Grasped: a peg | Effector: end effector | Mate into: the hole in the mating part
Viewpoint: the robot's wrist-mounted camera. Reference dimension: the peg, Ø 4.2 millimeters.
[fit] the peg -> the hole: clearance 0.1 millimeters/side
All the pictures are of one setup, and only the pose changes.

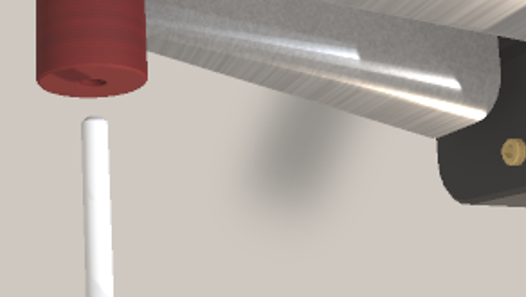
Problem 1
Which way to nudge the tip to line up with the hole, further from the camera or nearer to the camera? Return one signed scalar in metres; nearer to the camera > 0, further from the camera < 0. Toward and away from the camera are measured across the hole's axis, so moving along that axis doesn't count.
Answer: 0.0010
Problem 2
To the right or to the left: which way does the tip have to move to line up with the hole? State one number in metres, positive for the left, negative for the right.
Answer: 0.0002
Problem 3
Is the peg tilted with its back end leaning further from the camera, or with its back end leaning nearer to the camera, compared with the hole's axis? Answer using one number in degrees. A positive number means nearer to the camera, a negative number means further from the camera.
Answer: -1
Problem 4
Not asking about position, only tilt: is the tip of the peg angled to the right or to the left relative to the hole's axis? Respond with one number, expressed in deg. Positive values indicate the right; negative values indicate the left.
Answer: -1
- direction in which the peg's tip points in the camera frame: [-0.02, -0.98, 0.21]
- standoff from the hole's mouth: 0.0053 m

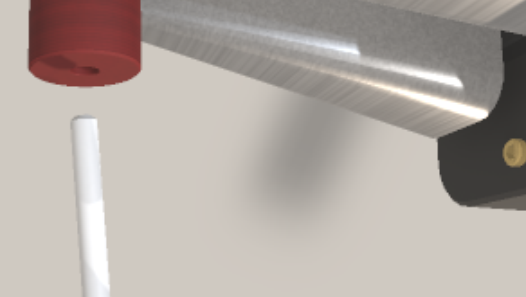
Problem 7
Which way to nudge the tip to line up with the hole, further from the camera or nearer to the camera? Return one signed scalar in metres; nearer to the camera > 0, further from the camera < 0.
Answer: 0.0018
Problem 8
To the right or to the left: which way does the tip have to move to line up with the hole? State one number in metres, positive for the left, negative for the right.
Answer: -0.0002
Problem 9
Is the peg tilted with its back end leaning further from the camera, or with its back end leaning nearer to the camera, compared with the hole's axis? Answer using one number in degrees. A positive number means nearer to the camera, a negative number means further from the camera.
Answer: -4
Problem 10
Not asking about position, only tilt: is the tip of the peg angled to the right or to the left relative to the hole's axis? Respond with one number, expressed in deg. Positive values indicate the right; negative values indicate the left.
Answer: -4
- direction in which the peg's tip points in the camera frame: [-0.07, -0.98, 0.16]
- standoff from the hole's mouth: 0.0067 m

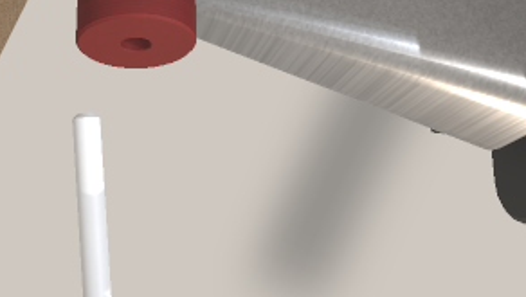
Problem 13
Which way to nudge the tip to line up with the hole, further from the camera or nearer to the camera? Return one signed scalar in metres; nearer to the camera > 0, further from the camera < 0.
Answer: 0.0062
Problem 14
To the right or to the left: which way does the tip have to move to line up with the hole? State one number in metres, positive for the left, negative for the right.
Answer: -0.0071
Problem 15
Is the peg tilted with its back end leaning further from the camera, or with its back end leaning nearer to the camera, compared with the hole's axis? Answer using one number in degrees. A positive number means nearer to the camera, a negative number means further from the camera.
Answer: -14
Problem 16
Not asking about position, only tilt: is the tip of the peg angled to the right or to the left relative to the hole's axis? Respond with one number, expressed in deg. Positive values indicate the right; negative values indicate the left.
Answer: -5
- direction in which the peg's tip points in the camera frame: [-0.06, -0.99, 0.08]
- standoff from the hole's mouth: 0.0085 m

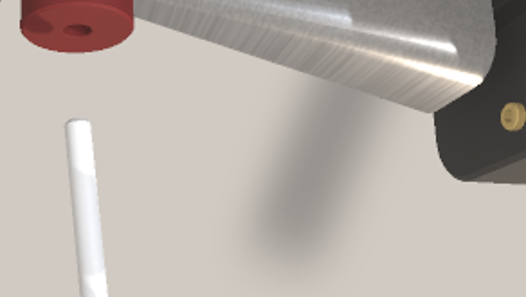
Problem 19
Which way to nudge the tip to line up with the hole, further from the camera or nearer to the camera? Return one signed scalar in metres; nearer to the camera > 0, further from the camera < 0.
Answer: 0.0070
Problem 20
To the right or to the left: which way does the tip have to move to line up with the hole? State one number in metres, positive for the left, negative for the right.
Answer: -0.0003
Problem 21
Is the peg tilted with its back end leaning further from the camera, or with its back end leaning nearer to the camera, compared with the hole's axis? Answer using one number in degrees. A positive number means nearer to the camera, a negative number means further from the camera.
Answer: -4
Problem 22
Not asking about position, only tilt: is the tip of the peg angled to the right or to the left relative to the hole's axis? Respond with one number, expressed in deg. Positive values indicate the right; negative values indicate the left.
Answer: -5
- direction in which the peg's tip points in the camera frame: [-0.09, -0.97, 0.22]
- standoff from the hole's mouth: 0.0120 m

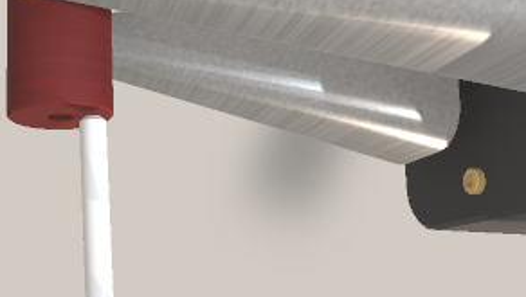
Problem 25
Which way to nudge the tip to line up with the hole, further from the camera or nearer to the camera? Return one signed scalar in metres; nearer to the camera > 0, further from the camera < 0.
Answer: -0.0049
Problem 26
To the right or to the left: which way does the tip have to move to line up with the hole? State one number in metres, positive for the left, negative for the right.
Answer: 0.0051
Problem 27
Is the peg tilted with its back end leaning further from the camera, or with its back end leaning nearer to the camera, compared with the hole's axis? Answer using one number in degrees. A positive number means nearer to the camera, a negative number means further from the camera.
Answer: -2
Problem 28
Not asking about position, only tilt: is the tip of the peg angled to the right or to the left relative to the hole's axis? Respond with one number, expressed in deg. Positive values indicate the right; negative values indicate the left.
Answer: -1
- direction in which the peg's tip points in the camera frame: [-0.03, -0.98, 0.18]
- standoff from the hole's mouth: 0.0012 m

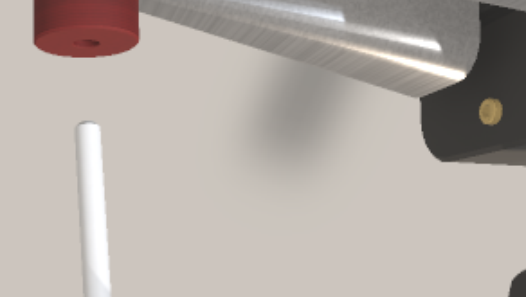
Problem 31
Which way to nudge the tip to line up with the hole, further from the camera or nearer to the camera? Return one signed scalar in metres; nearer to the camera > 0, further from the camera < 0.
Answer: 0.0001
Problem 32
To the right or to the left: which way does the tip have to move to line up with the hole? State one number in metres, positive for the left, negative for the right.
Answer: 0.0000
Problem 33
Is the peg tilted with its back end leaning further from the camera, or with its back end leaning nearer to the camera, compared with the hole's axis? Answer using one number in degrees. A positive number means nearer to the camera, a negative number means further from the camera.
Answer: 8
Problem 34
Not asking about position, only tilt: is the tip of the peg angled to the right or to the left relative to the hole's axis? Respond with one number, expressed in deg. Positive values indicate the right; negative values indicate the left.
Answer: -3
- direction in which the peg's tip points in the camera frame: [-0.05, -0.96, 0.29]
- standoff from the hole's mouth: 0.0132 m

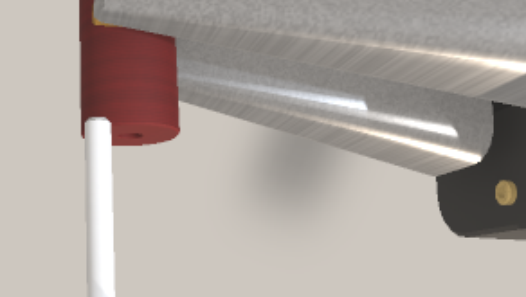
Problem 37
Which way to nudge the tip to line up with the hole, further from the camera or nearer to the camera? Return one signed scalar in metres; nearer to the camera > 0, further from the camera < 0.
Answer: -0.0146
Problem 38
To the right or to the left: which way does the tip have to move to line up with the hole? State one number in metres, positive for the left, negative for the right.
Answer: -0.0053
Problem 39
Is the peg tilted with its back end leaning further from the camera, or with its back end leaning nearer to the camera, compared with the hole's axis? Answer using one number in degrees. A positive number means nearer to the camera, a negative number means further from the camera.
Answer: 0
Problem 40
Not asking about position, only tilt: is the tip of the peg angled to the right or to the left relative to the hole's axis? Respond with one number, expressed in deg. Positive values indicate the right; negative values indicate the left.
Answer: 0
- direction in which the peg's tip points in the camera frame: [-0.01, -0.97, 0.22]
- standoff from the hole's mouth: 0.0004 m

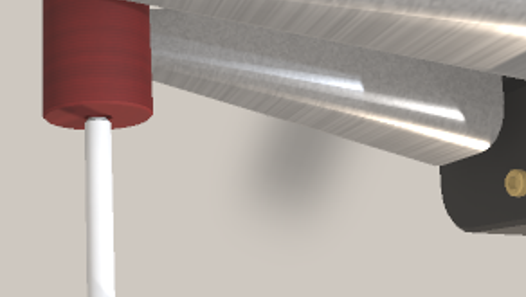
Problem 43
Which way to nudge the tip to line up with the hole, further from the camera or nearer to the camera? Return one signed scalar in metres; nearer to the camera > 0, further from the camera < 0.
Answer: 0.0000
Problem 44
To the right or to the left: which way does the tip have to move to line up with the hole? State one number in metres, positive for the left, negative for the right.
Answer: 0.0000
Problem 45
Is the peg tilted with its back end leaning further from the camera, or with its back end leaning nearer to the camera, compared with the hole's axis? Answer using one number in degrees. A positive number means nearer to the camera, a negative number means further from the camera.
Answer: 0
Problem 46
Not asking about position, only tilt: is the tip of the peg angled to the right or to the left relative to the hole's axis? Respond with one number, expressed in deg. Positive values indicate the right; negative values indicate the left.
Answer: 0
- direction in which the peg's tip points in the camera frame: [-0.01, -0.97, 0.22]
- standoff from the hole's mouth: 0.0001 m
